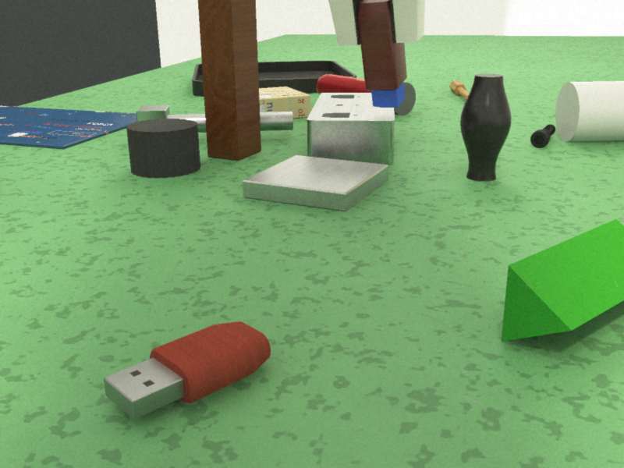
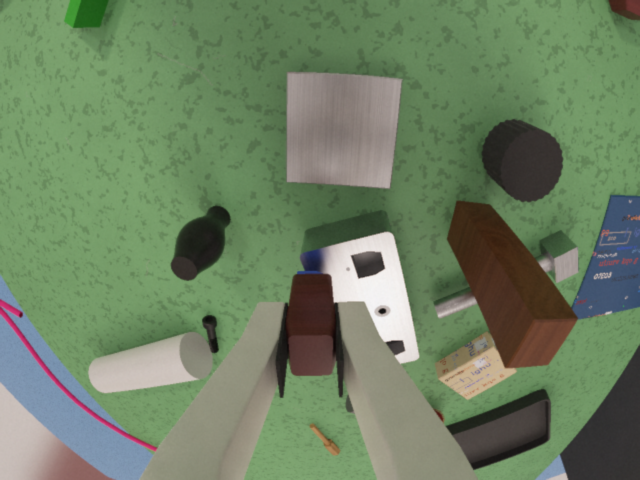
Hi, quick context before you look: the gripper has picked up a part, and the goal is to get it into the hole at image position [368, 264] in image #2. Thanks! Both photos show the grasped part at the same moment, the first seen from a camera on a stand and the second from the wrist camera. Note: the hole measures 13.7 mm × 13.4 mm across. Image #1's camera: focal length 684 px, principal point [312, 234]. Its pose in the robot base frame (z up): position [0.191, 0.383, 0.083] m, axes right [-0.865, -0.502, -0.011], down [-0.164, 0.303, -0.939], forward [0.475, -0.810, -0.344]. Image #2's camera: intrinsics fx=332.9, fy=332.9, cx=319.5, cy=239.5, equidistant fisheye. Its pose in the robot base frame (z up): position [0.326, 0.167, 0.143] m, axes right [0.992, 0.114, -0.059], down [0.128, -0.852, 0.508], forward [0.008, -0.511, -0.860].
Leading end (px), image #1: [388, 103]
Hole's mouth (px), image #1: [336, 115]
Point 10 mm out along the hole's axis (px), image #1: [336, 94]
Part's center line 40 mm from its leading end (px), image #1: [380, 19]
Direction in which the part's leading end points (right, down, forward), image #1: [0.14, 0.87, 0.47]
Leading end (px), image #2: [312, 284]
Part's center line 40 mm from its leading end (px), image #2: [311, 339]
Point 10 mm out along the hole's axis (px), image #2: [370, 277]
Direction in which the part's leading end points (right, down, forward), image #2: [-0.01, -0.34, 0.94]
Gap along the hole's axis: 6.1 mm
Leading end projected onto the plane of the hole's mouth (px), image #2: [313, 276]
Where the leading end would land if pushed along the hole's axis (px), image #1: [388, 115]

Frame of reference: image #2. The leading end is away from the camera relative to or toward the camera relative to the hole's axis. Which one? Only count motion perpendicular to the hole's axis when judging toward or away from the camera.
Away

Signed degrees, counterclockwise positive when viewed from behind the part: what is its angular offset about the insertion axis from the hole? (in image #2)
-17

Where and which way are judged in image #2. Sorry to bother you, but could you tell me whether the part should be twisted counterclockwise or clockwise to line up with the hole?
Counterclockwise

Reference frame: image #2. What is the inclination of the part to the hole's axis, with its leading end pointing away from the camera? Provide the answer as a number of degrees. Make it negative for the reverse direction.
+11

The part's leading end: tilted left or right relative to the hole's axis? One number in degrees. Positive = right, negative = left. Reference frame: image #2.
-4

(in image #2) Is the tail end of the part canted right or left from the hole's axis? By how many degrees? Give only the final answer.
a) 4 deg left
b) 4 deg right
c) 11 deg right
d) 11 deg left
b
